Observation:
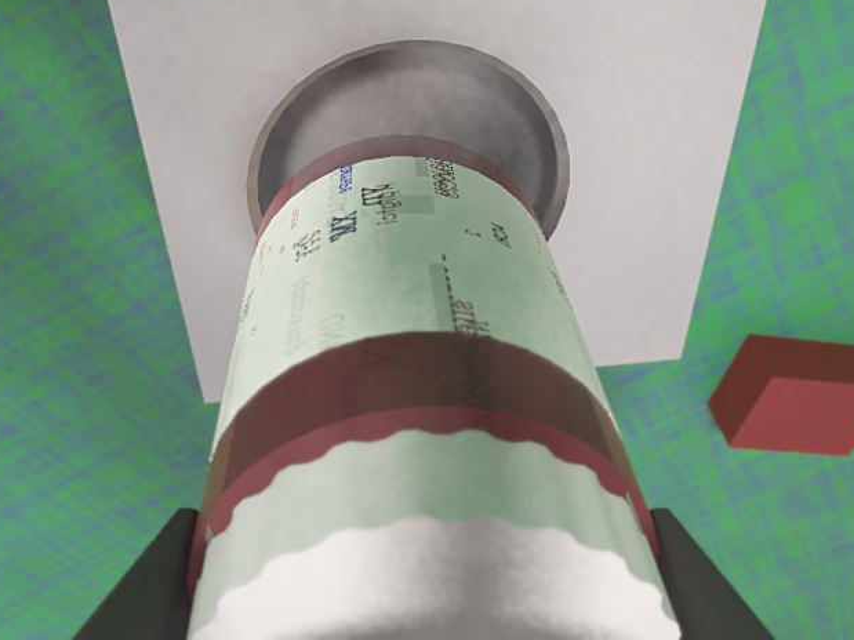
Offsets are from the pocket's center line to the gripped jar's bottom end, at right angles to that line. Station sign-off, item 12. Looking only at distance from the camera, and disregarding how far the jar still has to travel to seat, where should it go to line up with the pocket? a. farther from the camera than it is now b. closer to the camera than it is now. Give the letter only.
b
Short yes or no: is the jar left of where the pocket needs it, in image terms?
Yes
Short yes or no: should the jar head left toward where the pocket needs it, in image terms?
No
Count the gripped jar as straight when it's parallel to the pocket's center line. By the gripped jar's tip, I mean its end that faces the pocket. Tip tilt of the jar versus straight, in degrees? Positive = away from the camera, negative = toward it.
+8°
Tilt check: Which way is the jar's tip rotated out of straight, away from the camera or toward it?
The tip is rotated 8° away from the camera.
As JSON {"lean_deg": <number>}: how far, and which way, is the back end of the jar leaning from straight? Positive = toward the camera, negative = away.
{"lean_deg": 8}
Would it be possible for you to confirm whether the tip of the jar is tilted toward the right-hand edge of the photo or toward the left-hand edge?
It is tilted toward the right-hand edge.
